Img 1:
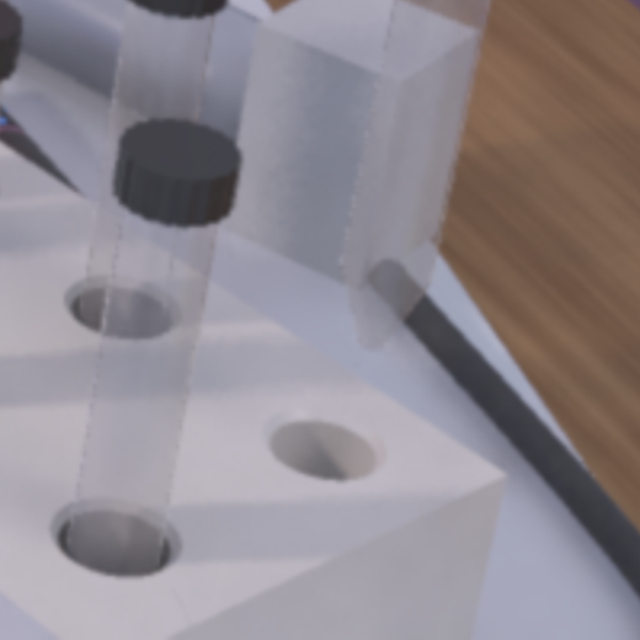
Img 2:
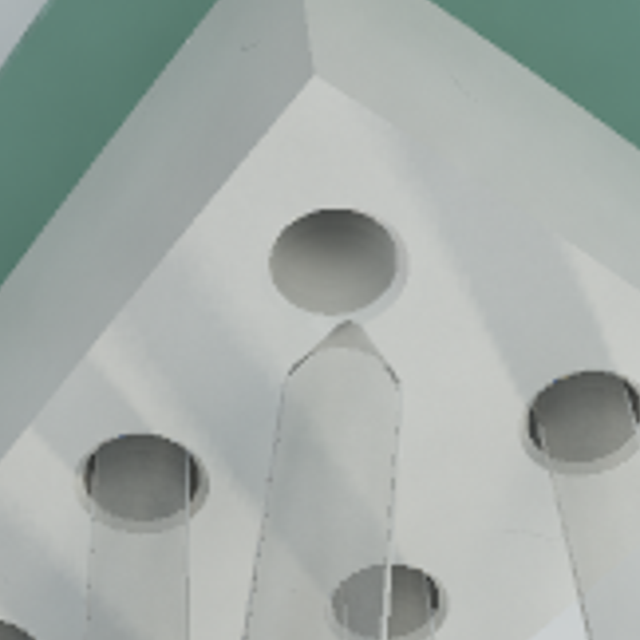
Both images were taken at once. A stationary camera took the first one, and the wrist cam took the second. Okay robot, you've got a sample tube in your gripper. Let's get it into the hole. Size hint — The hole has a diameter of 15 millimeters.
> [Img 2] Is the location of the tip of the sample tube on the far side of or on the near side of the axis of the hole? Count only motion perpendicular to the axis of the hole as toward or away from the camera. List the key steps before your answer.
Img 2: tip at [350, 332], hole at [334, 268]
Img 1: tip at [370, 345], hole at [324, 443]
Let g be the gap along the axis, d the offset away from img 2's camera, and s the offset to the right in img 2
s ≈ 0.8 mm
In img 2 it looks 6.9 mm out along the axis: 0.57 g + 0.82 d = 6.9
In img 1 it looks 14.2 mm out along the axis: 0.84 g - 0.06 d - 0.54 s = 14.2
Solving: g = 17.2 mm, d = -3.5 mm
Answer: near side
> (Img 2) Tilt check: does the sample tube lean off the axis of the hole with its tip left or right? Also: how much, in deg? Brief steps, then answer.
Tip at [350, 332]
30 mm back along its center line: [328, 523]
If it were straight, that would be at [373, 526]
The difference has a component of 45.1 px left
At about 10.84 px/mm, that's 45.1 / 10.84 = 4.2 mm
Its back end leans asin(4.2 / 30) = 8° that way, so its tip points right
Answer: right, 8°
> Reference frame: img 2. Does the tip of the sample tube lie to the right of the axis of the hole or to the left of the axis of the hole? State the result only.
right
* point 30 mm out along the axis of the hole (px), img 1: [360, 258]
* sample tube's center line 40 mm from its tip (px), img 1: [426, 72]
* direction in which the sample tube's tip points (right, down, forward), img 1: [-0.14, 0.95, 0.29]
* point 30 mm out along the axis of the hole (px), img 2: [354, 435]
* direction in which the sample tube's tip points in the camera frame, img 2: [0.15, -0.70, 0.70]
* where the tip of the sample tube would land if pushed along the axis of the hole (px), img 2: [338, 243]
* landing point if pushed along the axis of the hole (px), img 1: [349, 451]
